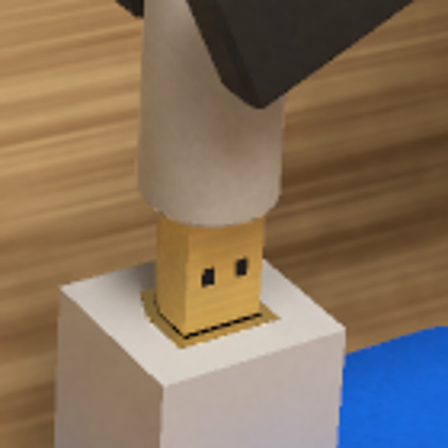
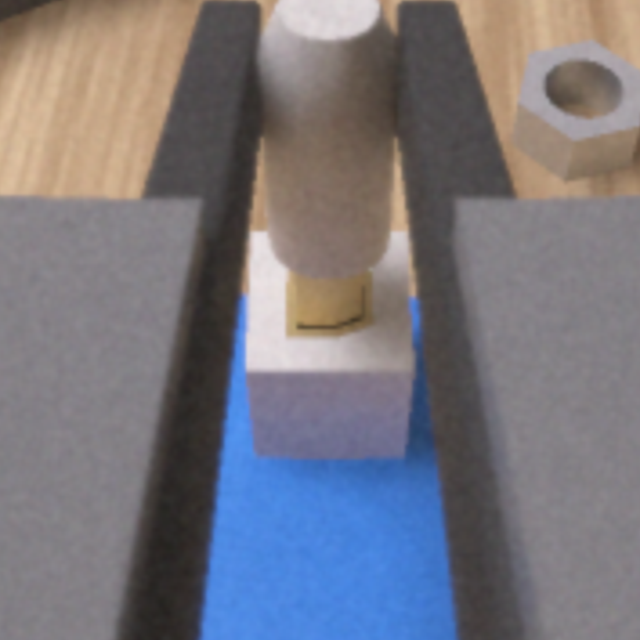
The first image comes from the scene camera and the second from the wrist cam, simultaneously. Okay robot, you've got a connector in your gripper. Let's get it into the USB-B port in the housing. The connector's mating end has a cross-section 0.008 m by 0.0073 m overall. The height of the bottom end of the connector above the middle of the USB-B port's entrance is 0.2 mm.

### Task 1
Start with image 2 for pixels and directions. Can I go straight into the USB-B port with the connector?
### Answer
Yes. It's lined up and straight, so guide it straight in.
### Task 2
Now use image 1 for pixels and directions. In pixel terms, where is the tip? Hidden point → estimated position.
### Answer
(200, 307)
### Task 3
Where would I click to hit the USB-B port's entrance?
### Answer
(202, 308)
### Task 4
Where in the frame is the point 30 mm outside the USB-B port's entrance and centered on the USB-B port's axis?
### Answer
(218, 15)
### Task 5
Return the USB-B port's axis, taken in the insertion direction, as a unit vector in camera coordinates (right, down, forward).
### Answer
[-0.08, 0.91, 0.40]
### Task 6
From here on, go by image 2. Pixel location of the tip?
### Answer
(329, 296)
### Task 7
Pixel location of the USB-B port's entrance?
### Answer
(329, 298)
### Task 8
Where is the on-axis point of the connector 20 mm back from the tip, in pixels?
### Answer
(329, 190)
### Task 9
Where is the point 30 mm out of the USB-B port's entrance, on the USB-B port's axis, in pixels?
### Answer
(329, 128)
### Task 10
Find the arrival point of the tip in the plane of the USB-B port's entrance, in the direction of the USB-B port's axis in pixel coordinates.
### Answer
(329, 297)
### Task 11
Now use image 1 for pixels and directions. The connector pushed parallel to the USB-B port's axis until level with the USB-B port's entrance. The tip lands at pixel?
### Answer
(200, 308)
